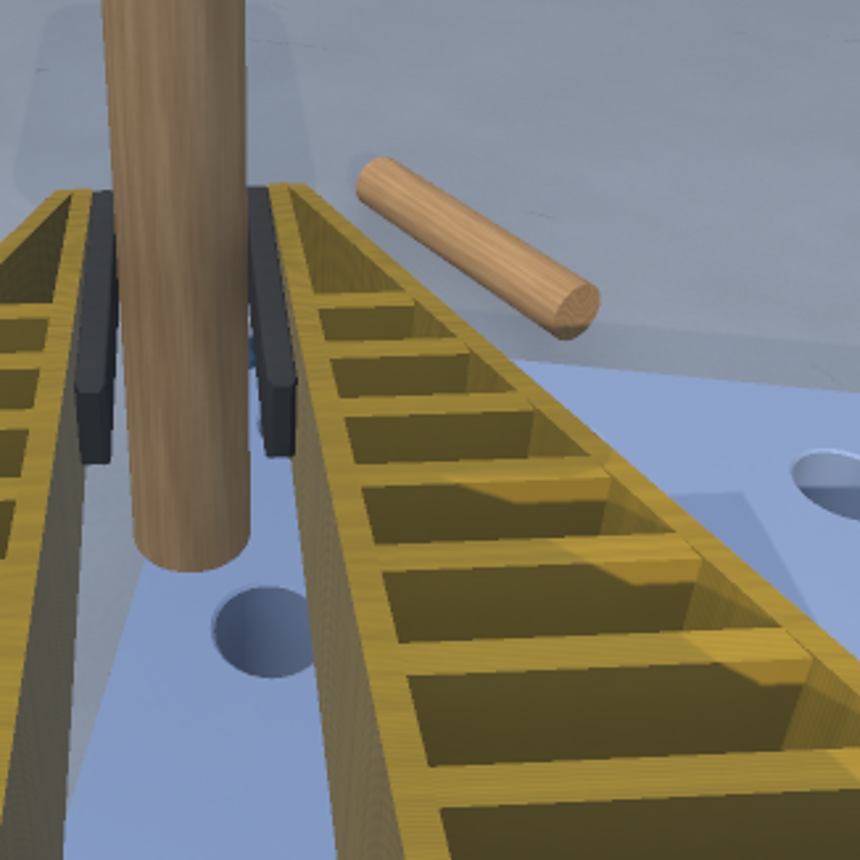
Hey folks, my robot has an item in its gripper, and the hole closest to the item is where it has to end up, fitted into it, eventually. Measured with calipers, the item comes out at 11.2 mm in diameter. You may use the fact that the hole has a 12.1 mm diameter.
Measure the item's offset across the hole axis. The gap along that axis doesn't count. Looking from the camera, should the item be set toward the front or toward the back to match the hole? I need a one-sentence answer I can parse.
It should be set toward the back.
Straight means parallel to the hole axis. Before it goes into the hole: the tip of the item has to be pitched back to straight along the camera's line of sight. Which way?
Away from the lens
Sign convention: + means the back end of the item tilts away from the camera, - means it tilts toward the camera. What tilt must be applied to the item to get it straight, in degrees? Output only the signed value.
-3
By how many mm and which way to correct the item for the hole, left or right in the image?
8 mm right
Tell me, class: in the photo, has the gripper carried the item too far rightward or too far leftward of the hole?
It has carried it too far leftward.
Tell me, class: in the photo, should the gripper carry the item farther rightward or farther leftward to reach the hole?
It should carry it farther rightward.
